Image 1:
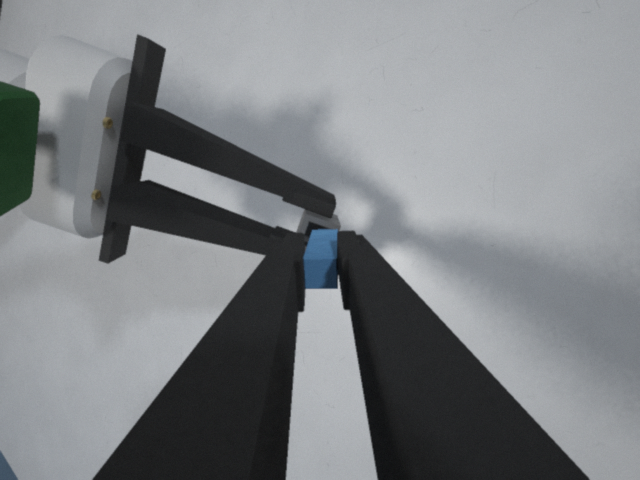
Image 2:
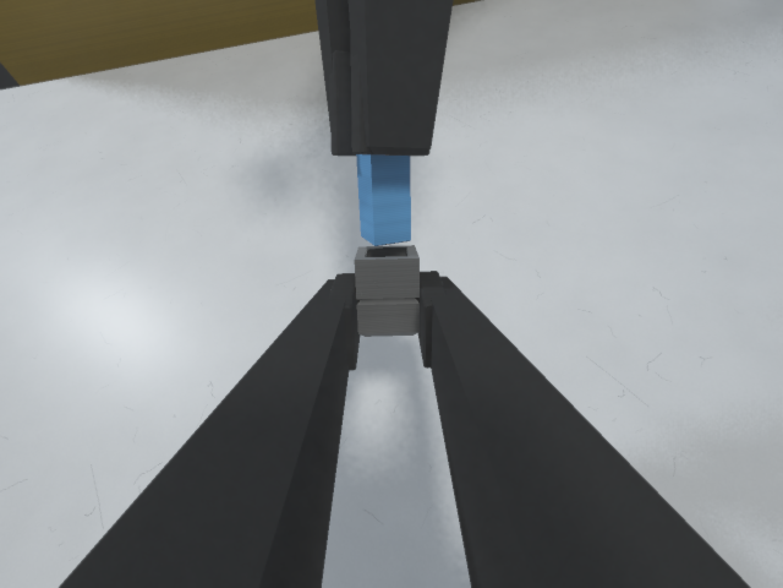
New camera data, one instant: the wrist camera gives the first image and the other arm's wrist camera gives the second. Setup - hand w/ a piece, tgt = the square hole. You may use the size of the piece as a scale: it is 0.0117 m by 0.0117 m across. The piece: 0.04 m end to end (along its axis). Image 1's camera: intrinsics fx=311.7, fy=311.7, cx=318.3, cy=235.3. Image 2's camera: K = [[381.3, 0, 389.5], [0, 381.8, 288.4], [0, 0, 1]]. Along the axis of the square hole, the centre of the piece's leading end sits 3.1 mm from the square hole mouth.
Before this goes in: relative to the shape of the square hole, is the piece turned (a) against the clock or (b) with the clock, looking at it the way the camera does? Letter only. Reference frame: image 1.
a
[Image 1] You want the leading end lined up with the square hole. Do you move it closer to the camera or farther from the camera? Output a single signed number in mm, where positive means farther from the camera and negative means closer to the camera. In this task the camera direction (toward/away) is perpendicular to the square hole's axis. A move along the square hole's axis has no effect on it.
-1.4
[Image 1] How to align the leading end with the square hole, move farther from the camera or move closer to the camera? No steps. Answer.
Closer
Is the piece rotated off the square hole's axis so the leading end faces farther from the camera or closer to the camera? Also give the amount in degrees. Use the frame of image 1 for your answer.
Farther, 2°
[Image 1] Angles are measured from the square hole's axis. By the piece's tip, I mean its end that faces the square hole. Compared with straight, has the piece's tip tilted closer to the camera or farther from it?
Farther from the camera.
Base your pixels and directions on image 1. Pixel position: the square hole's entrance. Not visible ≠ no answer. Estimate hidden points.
(316, 237)
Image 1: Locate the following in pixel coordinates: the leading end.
(325, 241)
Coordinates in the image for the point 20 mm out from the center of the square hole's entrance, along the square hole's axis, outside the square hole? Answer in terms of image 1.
(317, 251)
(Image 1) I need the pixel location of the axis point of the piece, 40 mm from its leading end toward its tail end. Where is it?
(320, 274)
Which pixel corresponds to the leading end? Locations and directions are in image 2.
(385, 239)
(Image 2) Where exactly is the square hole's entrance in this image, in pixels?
(386, 252)
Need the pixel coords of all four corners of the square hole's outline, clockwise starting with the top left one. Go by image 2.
(367, 248), (405, 247), (408, 256), (365, 257)
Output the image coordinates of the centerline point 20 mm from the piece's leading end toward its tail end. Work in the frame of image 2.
(383, 171)
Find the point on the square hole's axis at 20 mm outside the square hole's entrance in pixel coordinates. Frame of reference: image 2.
(384, 182)
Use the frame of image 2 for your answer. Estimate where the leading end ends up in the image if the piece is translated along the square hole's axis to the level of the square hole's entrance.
(385, 249)
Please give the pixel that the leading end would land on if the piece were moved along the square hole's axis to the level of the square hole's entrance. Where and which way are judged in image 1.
(325, 239)
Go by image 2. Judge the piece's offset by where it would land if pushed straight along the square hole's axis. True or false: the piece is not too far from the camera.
False
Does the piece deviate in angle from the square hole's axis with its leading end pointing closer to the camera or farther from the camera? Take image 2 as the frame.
Farther
